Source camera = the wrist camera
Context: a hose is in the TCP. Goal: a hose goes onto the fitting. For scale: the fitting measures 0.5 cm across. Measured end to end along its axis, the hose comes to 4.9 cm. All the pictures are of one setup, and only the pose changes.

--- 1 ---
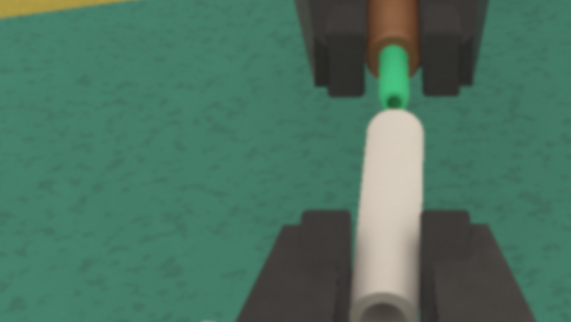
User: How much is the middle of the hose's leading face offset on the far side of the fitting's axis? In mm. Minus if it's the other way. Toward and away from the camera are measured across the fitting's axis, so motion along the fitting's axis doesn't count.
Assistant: -1.1
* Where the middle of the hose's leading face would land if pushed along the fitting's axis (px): [394, 96]

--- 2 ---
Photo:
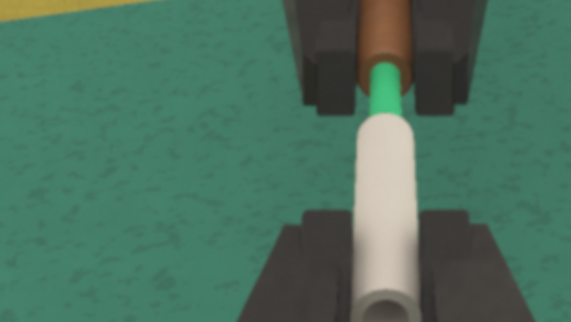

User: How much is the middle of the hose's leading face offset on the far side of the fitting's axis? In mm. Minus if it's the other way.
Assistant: 0.0
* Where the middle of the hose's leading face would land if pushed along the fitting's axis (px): [385, 123]

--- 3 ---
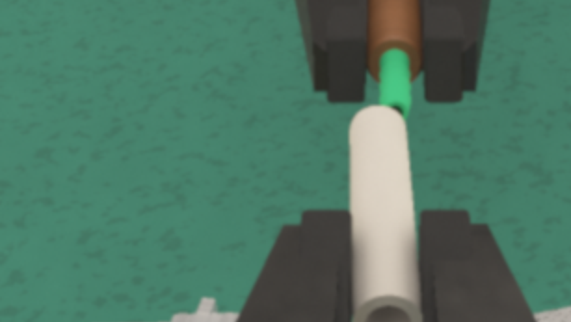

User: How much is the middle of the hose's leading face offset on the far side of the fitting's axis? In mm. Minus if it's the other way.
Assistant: -1.5
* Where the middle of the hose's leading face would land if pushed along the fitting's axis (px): [378, 104]

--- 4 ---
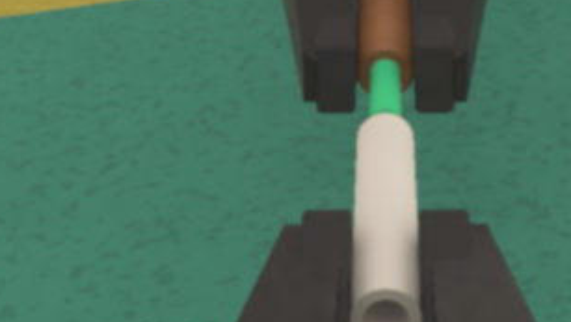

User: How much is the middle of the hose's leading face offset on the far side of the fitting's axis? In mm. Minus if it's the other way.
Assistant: 0.2
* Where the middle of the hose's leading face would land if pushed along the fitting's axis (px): [385, 121]

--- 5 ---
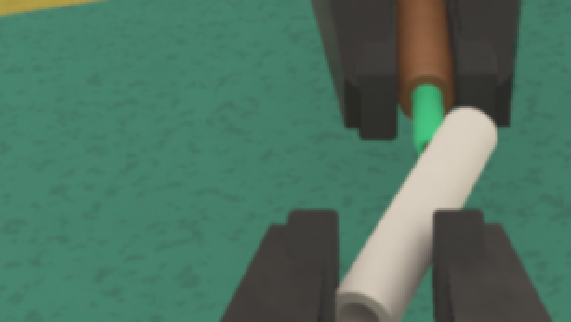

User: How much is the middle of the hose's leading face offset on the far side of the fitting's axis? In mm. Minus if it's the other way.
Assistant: -4.3
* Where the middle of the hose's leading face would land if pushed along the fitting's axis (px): [468, 120]

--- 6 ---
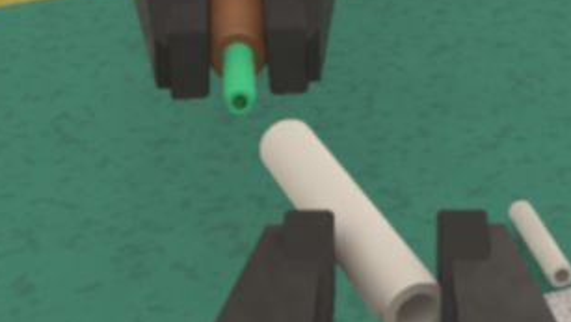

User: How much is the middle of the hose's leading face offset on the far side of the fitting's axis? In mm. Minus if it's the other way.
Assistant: 2.7
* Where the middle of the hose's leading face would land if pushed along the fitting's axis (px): [283, 114]

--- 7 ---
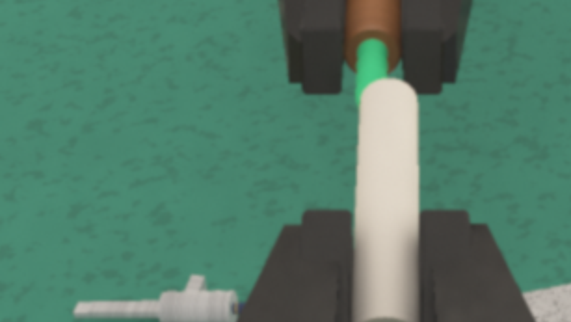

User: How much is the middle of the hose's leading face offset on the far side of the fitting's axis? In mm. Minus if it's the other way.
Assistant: -2.8
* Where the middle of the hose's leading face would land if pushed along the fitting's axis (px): [388, 90]

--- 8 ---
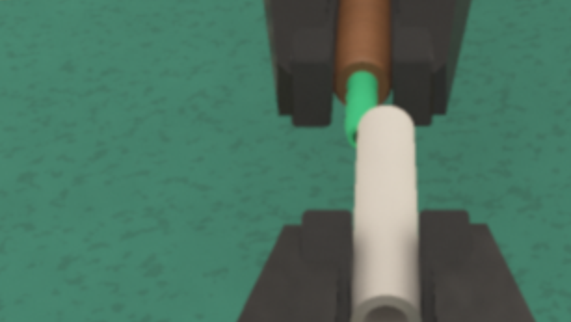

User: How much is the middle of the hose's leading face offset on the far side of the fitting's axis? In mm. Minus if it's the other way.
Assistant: -1.4
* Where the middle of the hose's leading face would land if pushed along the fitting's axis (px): [385, 129]
